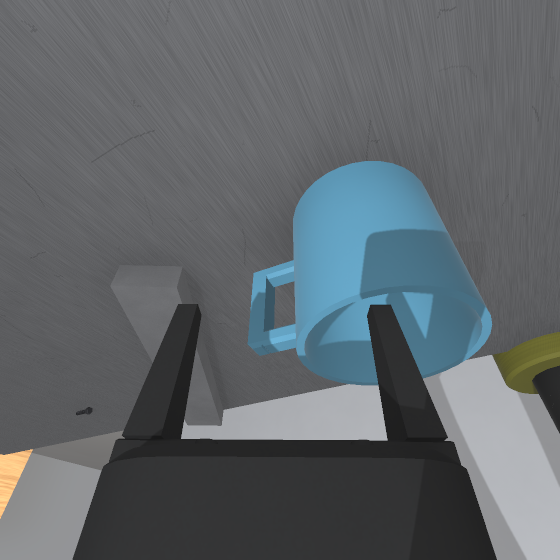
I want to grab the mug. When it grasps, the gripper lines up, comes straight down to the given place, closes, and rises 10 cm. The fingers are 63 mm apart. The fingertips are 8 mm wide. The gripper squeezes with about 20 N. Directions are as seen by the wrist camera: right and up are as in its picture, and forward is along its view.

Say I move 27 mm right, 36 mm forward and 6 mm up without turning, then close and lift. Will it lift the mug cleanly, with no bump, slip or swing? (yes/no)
yes
